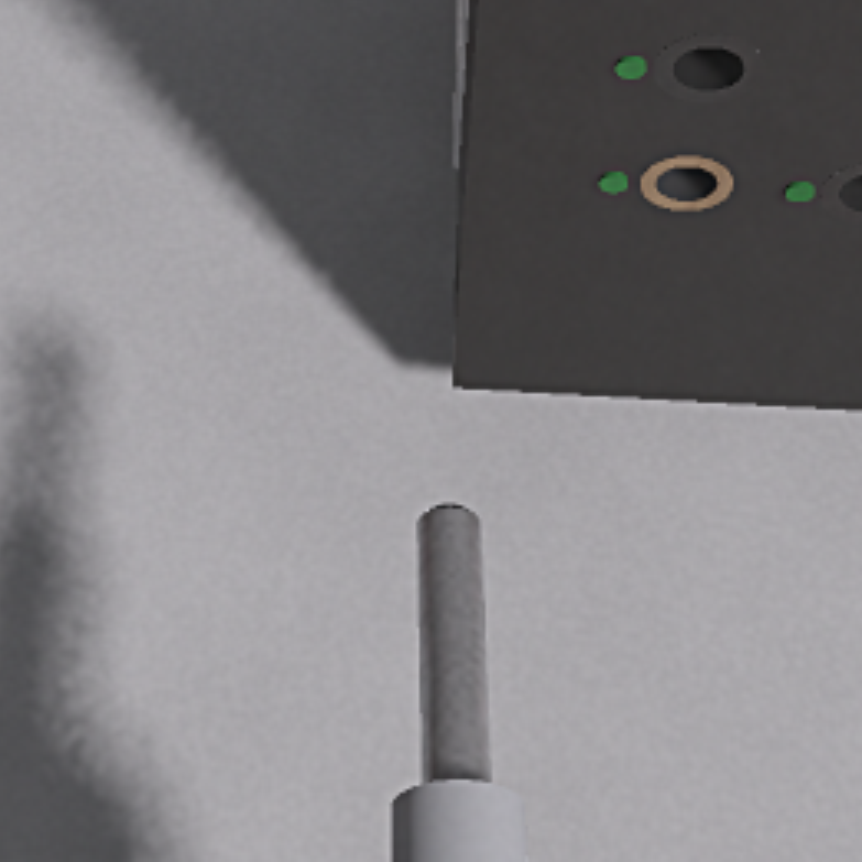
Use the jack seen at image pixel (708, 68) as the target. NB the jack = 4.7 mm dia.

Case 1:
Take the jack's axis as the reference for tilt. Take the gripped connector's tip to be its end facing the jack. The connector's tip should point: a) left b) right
b

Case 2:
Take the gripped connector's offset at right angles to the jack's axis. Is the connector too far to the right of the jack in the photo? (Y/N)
N

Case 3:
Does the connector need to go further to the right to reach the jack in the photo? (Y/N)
Y

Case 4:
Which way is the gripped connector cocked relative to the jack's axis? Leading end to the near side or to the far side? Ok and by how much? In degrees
Far side, 1.1 degrees

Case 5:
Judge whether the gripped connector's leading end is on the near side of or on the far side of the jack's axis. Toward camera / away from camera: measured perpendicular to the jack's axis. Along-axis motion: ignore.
Far side
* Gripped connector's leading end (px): (448, 515)
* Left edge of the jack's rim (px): (672, 68)
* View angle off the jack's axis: 51.6 degrees
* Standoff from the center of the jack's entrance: 28 mm
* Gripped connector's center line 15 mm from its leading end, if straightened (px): (441, 756)
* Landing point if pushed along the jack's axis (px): (459, 148)
